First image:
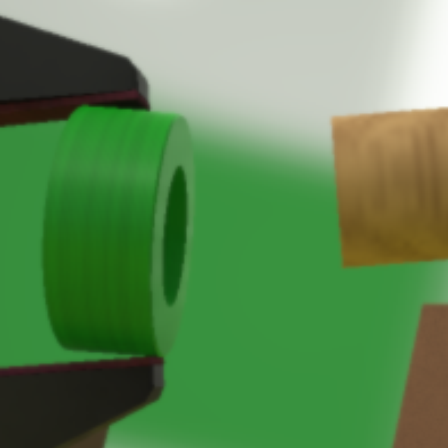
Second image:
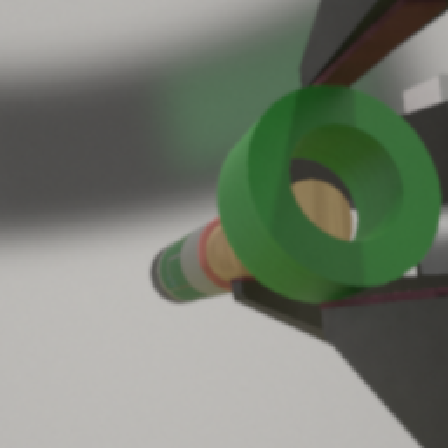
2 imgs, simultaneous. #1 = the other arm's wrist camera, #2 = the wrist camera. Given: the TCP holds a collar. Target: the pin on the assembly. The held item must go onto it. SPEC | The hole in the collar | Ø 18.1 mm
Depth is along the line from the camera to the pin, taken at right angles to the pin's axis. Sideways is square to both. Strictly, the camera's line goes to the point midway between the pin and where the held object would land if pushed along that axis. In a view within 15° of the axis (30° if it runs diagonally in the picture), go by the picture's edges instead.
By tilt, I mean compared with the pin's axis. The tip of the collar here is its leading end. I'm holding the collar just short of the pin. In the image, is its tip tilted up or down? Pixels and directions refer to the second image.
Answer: Down
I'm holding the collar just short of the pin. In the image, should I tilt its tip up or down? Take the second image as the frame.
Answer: Up
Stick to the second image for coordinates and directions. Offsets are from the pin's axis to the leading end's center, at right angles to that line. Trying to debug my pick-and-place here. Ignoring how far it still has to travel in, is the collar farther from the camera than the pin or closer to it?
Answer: Closer
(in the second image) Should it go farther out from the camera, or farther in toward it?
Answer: Farther out from the camera, 11.6 mm.
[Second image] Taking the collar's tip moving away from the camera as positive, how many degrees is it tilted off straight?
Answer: -6°
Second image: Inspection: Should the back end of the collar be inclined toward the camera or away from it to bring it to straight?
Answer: The back end should be inclined 6° toward the camera.
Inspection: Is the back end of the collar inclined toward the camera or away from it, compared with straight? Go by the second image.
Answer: The back end is inclined 6° away from the camera.
